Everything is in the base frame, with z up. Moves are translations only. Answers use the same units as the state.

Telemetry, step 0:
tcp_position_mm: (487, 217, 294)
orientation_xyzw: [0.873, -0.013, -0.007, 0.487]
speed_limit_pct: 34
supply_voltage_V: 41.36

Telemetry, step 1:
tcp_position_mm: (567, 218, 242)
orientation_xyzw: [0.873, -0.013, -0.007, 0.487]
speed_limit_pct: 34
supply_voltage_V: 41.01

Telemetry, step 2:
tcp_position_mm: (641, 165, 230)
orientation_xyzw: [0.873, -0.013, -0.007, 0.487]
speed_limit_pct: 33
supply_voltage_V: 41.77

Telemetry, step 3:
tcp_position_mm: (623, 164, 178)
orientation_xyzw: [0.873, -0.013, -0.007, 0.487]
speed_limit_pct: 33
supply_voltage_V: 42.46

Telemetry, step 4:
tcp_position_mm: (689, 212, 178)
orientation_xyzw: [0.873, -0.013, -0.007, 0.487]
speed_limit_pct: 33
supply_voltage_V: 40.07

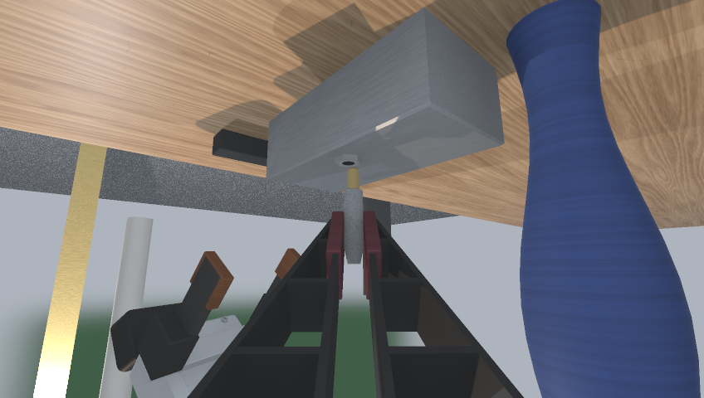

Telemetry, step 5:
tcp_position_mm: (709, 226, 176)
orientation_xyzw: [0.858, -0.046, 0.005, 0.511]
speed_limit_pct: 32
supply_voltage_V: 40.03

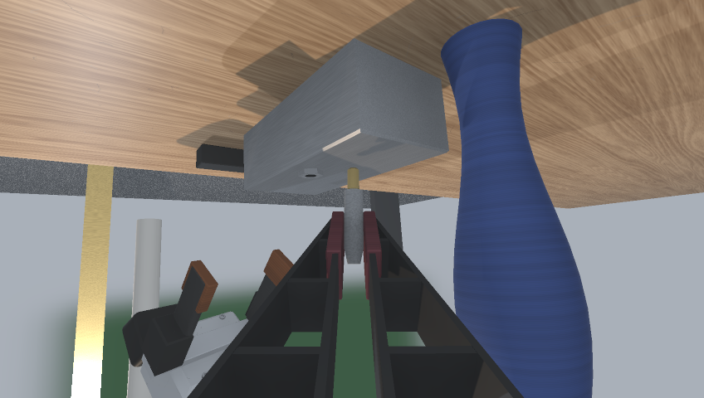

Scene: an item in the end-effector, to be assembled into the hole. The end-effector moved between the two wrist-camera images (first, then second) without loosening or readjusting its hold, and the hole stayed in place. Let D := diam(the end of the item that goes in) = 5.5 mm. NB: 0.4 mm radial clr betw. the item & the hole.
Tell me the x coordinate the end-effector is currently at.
709
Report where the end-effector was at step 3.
(623, 164, 178)
